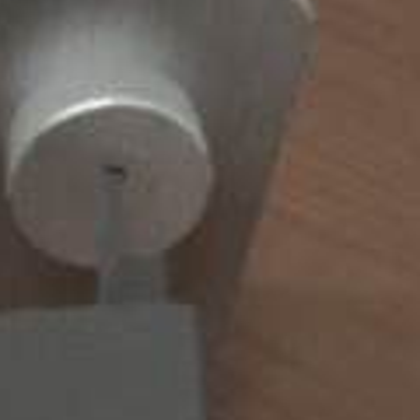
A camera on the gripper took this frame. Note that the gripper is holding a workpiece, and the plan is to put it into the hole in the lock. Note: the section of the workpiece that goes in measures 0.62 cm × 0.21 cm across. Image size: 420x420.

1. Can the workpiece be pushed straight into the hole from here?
Not yet. Tilt the workpiece's back end 4.1 degrees right and 4.4 degrees away from the camera, pivoting on its tip. Twist it 3.2 degrees counterclockwise, as seen from its back end. Shift the workpiece 3.0 mm away from the camera. Then push it straight in.
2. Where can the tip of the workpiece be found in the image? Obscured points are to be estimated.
[110, 178]
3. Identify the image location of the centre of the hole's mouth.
[111, 189]
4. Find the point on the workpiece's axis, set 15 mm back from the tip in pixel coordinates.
[112, 244]
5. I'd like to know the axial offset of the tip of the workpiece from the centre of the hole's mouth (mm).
2.0
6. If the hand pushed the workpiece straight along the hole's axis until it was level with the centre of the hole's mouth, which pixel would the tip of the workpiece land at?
[108, 169]
